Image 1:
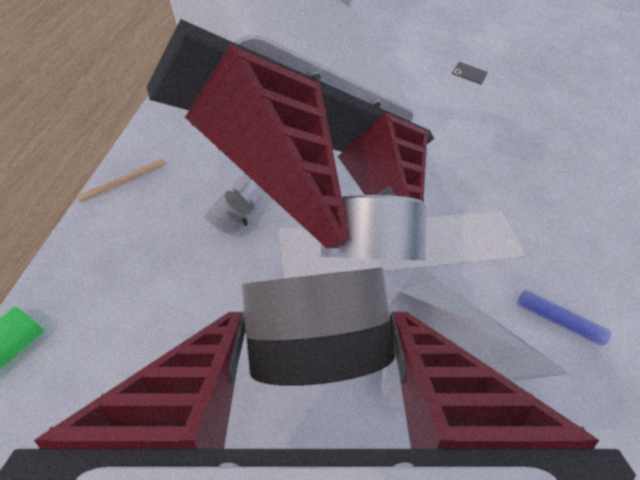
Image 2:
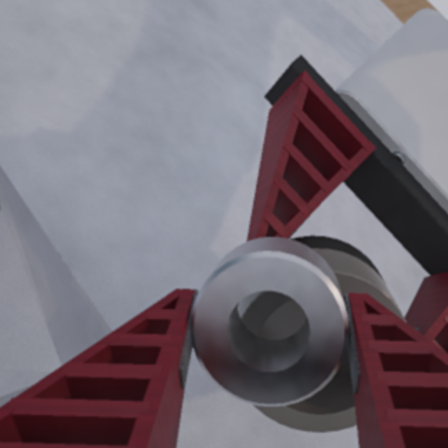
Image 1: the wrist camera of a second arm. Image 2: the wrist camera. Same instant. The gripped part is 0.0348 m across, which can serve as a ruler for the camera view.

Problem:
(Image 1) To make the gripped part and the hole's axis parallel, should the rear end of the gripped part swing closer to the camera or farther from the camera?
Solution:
farther
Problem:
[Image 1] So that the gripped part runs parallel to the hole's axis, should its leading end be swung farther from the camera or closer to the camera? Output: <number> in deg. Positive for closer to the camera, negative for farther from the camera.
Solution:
2
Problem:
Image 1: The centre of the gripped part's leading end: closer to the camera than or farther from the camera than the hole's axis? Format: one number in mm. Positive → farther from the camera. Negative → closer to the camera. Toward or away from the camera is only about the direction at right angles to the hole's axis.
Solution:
-0.3
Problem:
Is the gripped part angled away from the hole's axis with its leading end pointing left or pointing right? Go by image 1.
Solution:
left
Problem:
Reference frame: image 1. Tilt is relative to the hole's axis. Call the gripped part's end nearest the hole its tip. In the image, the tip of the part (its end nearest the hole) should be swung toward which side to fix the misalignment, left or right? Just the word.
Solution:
right
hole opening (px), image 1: (312, 275)
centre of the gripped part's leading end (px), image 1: (371, 258)
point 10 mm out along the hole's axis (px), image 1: (309, 246)
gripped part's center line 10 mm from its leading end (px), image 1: (372, 229)
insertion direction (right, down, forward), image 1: [0.11, 0.99, -0.09]
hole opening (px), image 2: (321, 355)
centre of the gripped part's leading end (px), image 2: (273, 305)
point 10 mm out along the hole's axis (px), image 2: (326, 377)
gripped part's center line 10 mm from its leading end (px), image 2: (270, 318)
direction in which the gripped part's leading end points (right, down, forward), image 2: [0.07, -0.09, 0.99]
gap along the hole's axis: 3.2 mm
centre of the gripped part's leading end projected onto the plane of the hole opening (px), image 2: (272, 299)
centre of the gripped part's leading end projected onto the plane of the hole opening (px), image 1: (373, 268)
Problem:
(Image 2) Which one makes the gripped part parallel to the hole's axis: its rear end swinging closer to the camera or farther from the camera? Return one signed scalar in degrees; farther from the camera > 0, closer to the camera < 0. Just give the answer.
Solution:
9
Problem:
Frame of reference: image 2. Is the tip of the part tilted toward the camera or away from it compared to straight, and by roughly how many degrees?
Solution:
Away from the camera, 9°
